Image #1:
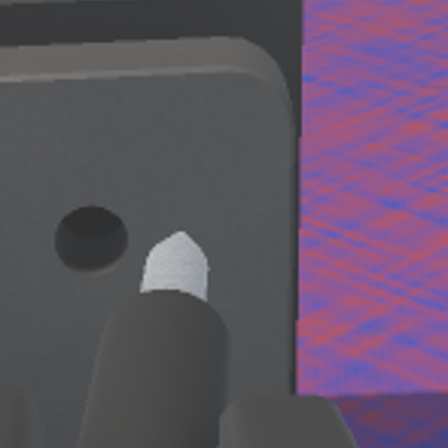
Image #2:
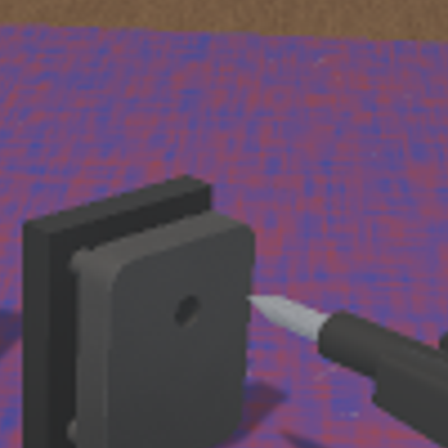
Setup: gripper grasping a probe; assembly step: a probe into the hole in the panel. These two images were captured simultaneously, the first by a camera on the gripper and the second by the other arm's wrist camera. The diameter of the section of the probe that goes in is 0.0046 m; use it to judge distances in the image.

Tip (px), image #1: [181, 235]
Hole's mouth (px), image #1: [91, 241]
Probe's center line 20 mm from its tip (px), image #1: [167, 340]
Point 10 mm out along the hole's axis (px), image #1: [90, 293]
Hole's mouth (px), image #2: [188, 312]
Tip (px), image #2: [249, 297]
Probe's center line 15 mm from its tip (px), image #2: [308, 323]
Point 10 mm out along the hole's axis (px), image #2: [227, 330]
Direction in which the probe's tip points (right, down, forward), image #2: [-0.55, -0.36, 0.76]
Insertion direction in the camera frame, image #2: [-0.61, -0.38, 0.69]
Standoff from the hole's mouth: 7.9 mm
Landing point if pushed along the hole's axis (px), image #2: [218, 283]
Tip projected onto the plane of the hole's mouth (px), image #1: [178, 197]

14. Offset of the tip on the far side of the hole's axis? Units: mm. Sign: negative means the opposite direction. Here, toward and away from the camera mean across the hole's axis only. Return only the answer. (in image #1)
-3.7

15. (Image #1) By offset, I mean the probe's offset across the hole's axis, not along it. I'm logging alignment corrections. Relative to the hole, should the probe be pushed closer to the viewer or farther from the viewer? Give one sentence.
It should be pushed farther from the viewer.

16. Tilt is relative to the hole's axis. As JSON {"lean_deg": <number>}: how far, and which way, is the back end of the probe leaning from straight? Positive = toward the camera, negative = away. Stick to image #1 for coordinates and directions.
{"lean_deg": 3.1}

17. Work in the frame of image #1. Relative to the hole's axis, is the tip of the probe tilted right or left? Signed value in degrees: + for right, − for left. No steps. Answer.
4.6

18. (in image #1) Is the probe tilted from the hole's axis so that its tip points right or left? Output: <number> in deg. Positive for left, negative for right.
-4.6

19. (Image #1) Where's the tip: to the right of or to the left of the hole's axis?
Right

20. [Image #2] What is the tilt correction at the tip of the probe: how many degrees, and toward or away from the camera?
5.5° toward the camera

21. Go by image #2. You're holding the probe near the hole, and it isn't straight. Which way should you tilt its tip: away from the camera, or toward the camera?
toward
